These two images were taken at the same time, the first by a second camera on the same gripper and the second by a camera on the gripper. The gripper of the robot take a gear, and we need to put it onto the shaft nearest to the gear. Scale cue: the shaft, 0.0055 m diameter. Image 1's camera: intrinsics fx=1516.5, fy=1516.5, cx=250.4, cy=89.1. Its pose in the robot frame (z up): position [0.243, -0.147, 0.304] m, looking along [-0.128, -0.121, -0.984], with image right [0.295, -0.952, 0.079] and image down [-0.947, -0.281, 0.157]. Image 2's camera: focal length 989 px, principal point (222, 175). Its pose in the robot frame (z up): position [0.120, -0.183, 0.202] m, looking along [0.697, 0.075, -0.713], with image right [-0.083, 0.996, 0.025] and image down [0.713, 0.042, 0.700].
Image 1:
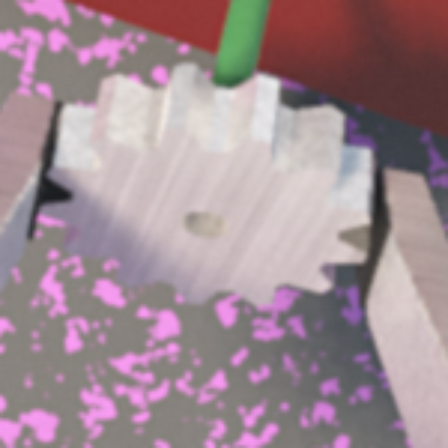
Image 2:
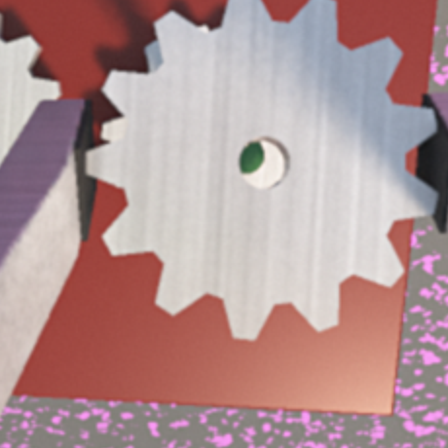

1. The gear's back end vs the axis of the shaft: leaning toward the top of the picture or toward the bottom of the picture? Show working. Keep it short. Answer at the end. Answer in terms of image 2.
Leading end at (259, 164)
10 mm back along its center line: (265, 162)
If it were straight, that would be at (271, 172)
The difference has a component of 9.9 px toward the top of the picture
At about 8.43 px/mm, that's 9.9 / 8.43 = 1.2 mm
Its back end leans asin(1.2 / 10) = 7° that way, so its leading end points toward the bottom of the picture
Final answer: up

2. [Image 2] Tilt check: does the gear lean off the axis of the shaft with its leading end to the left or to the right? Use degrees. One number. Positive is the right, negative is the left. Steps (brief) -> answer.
Leading end at (259, 164)
10 mm back along its center line: (265, 162)
If it were straight, that would be at (271, 172)
The difference has a component of 6.6 px to the left
At about 8.37 px/mm, that's 6.6 / 8.37 = 0.8 mm
Its back end leans asin(0.8 / 10) = 5° that way, so its leading end points to the right
Final answer: 5

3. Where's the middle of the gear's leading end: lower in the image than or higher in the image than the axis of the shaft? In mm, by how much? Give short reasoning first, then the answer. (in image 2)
Leading end at (259, 164), shaft at (246, 155)
Gap along the axis ≈ 14.2 mm
Pushed straight on, it lands at (245, 156)
Its miss has a component of 1.1 px toward the bottom of the picture
Scale that way ≈ 7.0 px/mm
Offset = 1.1 / 7.0 = 0.2 mm
Final answer: lower, 0.2 mm

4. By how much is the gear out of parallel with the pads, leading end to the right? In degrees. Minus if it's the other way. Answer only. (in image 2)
0
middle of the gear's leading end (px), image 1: (213, 164)
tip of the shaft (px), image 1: (230, 87)
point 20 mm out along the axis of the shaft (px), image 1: (204, 198)
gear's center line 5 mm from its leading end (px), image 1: (208, 196)
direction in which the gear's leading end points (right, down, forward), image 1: [0.11, -0.80, 0.59]
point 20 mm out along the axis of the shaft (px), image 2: (267, 167)
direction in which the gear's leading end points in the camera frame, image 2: [-0.03, 0.02, 1.00]
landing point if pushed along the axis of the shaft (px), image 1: (231, 86)
